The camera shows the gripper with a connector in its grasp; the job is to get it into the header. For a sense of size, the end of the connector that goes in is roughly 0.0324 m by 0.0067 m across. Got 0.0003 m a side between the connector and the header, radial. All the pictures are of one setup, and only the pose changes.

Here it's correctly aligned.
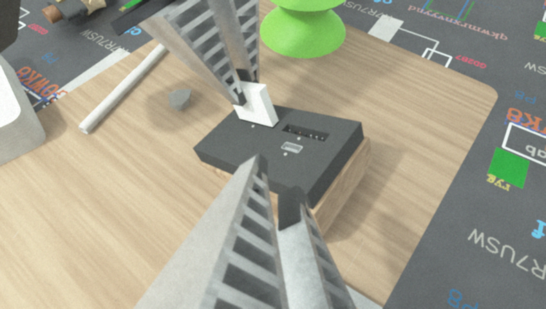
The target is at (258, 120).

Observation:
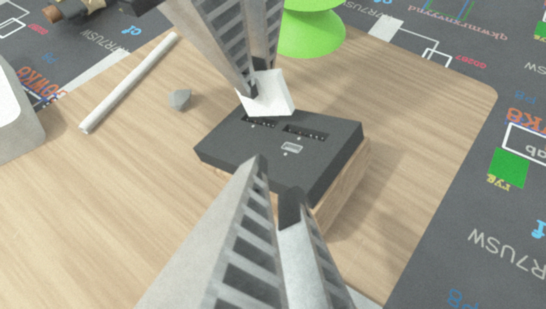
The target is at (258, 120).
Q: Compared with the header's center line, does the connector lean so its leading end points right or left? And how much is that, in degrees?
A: right, 2 degrees
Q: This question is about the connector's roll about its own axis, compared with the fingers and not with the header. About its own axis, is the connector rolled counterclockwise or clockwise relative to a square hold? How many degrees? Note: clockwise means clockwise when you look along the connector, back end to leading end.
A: counterclockwise, 14 degrees
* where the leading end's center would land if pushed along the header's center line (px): (276, 124)
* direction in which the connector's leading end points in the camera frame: [0.35, 0.71, 0.61]

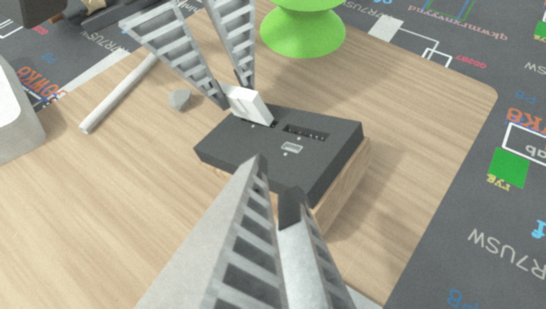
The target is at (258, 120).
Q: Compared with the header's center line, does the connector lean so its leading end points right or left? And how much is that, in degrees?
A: right, 8 degrees
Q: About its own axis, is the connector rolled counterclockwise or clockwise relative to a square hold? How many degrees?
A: counterclockwise, 30 degrees
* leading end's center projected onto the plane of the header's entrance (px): (254, 119)
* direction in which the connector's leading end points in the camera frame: [0.37, 0.47, 0.80]

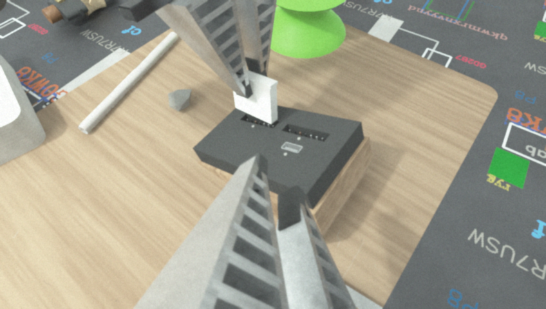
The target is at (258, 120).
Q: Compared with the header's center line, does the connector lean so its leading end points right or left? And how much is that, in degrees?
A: left, 16 degrees
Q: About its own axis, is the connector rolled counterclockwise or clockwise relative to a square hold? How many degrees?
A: clockwise, 1 degree
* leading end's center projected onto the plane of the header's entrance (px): (259, 120)
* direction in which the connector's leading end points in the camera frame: [0.03, 0.74, 0.68]

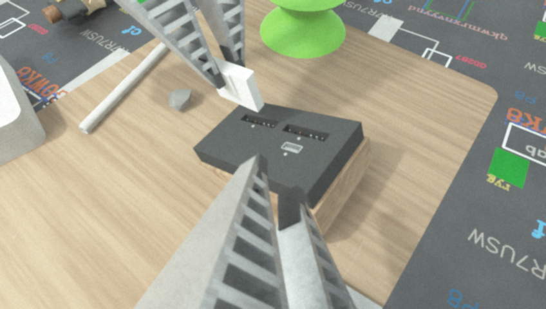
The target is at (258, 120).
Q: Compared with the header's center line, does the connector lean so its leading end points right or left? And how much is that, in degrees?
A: left, 1 degree
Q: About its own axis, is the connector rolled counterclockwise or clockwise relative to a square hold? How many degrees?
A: counterclockwise, 13 degrees
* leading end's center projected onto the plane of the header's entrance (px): (253, 126)
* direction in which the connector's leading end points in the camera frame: [0.21, 0.51, 0.83]

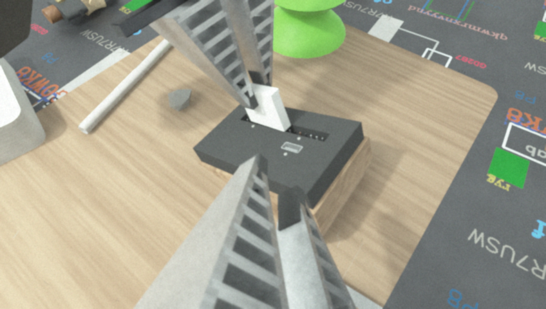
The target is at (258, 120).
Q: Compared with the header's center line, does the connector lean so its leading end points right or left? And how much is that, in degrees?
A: 0 degrees
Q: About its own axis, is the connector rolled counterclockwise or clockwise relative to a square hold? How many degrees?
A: 0 degrees
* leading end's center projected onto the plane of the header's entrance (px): (270, 123)
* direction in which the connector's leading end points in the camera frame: [0.32, 0.70, 0.64]

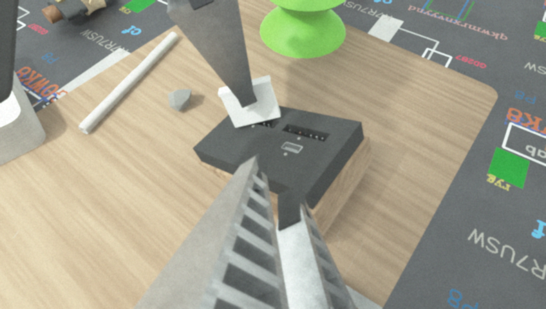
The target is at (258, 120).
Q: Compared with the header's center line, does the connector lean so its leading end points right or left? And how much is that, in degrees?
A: left, 2 degrees
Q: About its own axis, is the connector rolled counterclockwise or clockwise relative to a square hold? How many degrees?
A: clockwise, 15 degrees
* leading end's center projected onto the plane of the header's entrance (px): (259, 122)
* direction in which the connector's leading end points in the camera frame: [0.28, 0.69, 0.67]

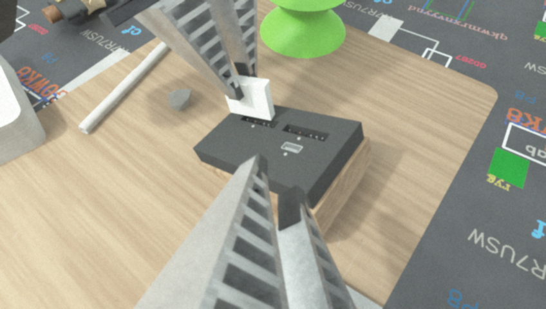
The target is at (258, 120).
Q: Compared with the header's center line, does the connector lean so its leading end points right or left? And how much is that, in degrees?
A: left, 7 degrees
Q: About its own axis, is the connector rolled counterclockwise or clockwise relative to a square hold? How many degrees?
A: counterclockwise, 12 degrees
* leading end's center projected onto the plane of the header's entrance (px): (254, 117)
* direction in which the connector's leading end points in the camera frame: [0.16, 0.66, 0.74]
